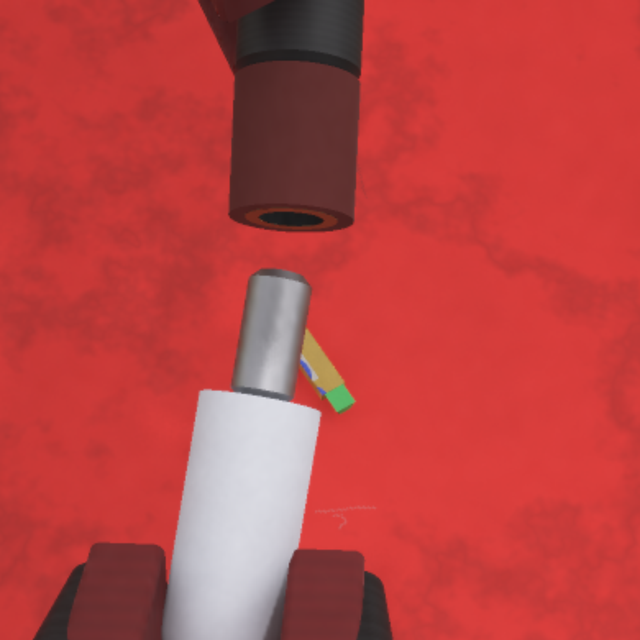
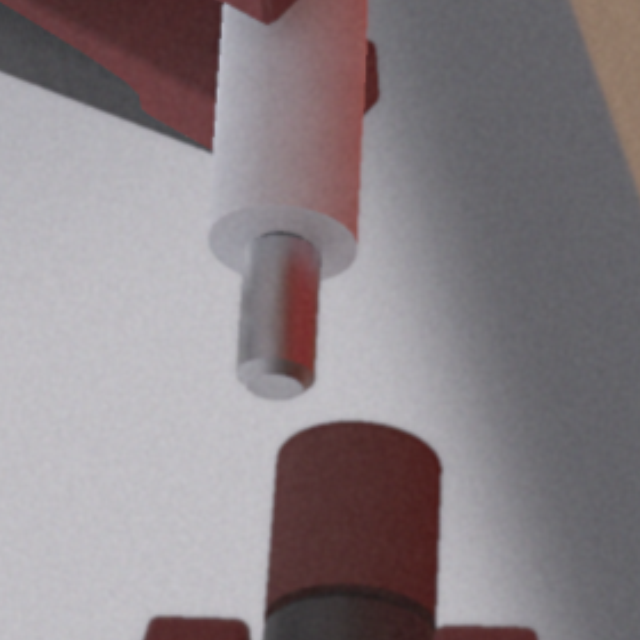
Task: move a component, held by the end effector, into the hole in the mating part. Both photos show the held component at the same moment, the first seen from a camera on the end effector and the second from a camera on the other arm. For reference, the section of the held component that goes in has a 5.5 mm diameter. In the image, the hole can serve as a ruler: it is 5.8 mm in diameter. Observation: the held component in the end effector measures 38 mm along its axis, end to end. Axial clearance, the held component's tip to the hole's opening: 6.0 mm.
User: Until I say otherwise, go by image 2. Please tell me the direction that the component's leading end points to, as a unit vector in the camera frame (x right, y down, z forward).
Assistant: [-0.01, 0.95, -0.31]
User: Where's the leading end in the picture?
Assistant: (275, 388)
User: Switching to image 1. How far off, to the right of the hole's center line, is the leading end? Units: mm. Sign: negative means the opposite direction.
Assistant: -0.6
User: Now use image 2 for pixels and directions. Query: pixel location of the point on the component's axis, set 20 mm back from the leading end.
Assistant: (289, 135)
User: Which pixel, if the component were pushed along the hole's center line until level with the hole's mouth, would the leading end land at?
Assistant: (269, 463)
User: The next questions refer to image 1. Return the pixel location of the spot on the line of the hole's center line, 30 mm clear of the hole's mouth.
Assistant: (275, 556)
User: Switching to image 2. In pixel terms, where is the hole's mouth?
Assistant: (359, 466)
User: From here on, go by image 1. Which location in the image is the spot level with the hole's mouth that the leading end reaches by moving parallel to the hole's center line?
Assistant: (285, 202)
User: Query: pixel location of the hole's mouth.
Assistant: (291, 218)
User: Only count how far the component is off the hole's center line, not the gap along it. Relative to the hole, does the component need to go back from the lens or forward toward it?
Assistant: Back from the lens, 6.0 mm.
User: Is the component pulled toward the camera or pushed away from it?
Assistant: pulled
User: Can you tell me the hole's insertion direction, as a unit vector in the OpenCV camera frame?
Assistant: [0.05, -1.00, -0.04]
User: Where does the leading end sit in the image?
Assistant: (282, 273)
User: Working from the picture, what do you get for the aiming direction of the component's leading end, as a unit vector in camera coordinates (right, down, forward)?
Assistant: [0.17, -0.99, -0.04]
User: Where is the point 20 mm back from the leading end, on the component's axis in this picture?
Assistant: (243, 506)
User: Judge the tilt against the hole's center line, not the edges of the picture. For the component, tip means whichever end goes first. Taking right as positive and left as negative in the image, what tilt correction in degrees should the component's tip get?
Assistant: -7°
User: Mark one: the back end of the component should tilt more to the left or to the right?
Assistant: right
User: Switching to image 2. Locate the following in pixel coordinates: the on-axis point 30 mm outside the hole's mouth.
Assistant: (378, 116)
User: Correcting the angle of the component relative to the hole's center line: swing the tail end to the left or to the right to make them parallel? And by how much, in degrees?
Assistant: 1° right
